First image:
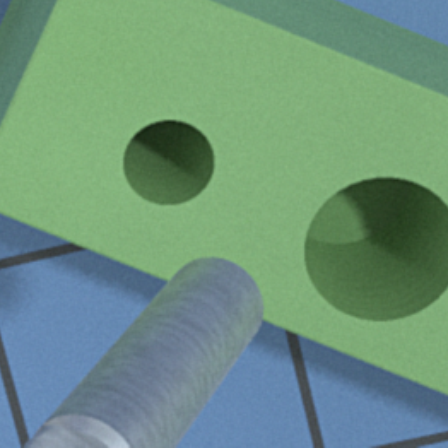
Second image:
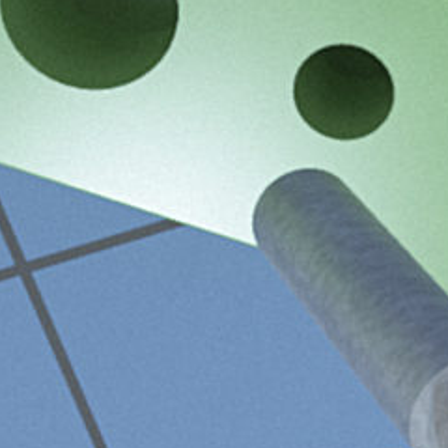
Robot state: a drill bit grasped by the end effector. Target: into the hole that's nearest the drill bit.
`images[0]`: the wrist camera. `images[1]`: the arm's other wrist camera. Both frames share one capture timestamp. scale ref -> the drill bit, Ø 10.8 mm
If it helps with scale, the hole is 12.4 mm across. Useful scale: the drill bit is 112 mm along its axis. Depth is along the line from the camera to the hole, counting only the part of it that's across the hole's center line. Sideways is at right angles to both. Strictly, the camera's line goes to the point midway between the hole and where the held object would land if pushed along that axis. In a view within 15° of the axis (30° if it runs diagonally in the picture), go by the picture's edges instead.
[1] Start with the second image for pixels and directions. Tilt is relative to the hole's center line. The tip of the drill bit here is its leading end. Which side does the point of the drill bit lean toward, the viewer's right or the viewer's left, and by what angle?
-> The viewer's left, 22°
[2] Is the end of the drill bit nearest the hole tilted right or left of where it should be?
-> left
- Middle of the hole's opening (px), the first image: (168, 162)
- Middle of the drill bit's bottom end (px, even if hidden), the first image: (218, 300)
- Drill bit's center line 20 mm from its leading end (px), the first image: (170, 361)
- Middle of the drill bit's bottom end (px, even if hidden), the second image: (301, 214)
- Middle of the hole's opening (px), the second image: (343, 92)
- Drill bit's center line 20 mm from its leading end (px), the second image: (362, 287)
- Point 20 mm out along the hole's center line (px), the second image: (327, 141)
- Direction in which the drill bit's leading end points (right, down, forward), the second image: [-0.45, -0.32, 0.83]
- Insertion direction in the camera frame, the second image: [-0.08, -0.31, 0.95]
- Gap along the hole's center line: 45.3 mm
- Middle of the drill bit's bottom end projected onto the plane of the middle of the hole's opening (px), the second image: (343, 92)
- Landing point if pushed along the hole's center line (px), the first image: (169, 163)
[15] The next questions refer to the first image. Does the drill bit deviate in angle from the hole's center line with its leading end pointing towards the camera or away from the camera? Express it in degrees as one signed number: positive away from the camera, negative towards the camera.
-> 11
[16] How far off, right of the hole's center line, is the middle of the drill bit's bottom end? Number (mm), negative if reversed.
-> 0.1
